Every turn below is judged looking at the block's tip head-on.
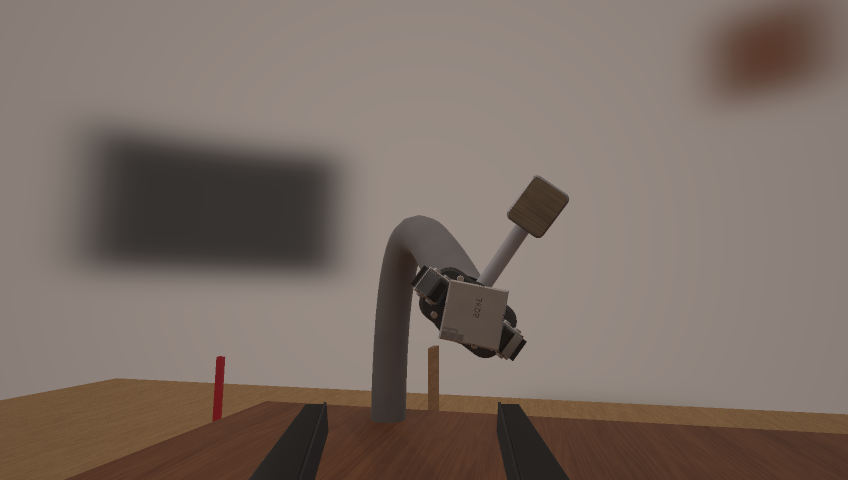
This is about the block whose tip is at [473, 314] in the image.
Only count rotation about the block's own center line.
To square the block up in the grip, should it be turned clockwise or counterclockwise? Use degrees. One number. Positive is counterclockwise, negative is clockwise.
-25

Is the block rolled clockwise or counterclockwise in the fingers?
Counterclockwise
